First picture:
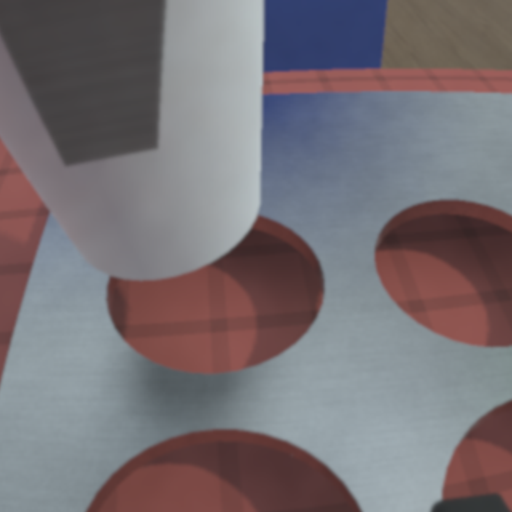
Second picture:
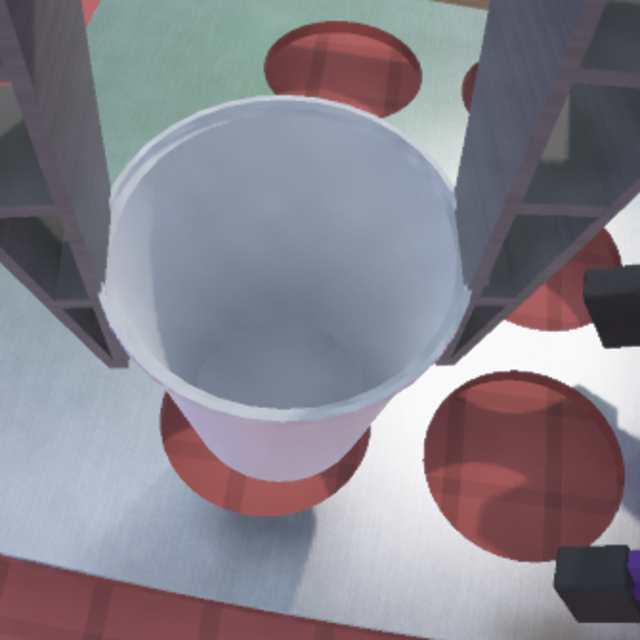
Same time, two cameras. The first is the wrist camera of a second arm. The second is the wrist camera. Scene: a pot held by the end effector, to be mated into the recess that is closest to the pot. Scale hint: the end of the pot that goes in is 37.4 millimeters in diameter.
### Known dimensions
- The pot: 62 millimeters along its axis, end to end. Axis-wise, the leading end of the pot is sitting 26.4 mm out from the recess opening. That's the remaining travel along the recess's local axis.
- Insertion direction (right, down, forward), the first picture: [0.02, 0.73, 0.68]
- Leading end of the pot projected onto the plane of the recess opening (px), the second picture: [278, 449]
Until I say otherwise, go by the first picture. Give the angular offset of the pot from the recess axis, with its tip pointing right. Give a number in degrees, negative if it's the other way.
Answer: +6.4
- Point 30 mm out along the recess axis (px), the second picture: [265, 352]
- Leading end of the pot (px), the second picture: [279, 396]
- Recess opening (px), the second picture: [265, 416]
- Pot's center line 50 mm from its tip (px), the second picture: [283, 280]
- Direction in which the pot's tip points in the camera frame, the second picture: [-0.01, 0.37, 0.93]
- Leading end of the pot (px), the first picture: [164, 207]
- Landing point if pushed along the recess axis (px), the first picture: [180, 297]
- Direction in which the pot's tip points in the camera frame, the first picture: [0.13, 0.71, 0.70]
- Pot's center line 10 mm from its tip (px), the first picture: [152, 167]
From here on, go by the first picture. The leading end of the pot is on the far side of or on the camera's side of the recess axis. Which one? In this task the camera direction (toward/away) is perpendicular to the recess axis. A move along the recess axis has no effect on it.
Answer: Camera's side
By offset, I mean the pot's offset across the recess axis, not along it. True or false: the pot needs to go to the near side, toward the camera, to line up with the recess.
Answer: False
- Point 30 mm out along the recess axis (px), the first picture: [203, 176]
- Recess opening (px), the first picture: [214, 280]
